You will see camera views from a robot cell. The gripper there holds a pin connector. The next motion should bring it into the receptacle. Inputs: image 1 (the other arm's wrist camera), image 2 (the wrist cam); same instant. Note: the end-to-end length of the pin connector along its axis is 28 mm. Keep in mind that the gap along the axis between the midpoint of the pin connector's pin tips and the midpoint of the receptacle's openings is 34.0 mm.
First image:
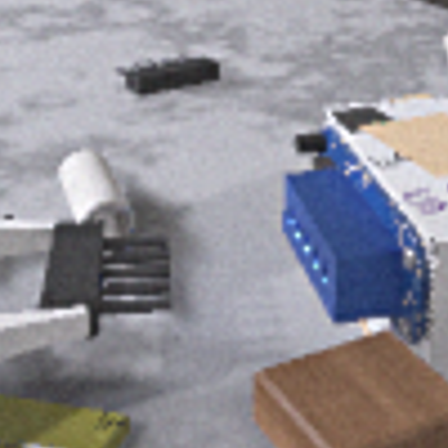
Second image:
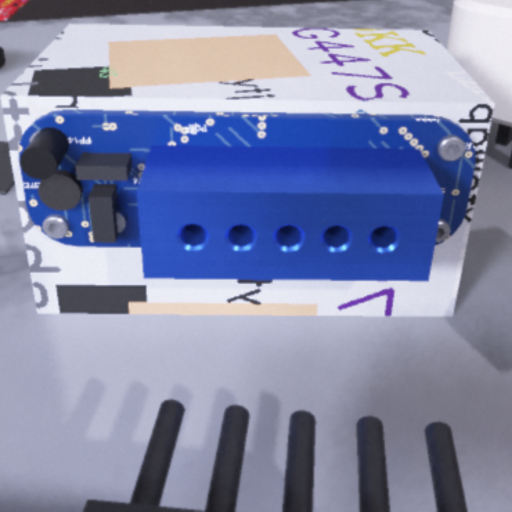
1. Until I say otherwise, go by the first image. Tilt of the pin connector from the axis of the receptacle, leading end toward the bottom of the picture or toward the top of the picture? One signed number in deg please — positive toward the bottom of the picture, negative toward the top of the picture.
4
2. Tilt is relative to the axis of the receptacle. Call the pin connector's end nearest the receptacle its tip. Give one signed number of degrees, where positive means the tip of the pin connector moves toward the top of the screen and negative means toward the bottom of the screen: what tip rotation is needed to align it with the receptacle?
4
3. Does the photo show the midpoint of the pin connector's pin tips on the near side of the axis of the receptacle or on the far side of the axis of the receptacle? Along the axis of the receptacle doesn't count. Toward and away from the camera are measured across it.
Far side
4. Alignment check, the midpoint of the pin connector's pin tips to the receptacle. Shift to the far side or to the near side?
Near side
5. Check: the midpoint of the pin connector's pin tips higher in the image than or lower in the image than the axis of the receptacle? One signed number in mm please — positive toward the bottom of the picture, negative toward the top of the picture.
2.4
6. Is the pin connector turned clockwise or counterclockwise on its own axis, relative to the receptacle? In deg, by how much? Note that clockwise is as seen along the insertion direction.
Counterclockwise, 1 degree
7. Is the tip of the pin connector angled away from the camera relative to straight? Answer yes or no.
no
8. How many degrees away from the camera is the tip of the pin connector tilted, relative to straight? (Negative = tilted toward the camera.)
-5°
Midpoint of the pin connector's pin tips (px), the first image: (170, 270)
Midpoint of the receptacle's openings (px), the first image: (307, 243)
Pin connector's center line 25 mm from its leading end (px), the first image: (60, 276)
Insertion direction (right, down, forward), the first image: [0.93, -0.06, 0.36]
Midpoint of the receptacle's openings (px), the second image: (288, 238)
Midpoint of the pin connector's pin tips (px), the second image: (302, 419)
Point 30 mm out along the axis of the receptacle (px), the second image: (301, 377)
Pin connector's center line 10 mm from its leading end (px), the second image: (298, 496)
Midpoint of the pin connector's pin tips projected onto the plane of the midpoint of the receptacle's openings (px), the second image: (288, 251)
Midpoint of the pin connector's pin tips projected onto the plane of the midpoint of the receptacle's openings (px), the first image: (306, 253)
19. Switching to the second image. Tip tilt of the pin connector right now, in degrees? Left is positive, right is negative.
-7°
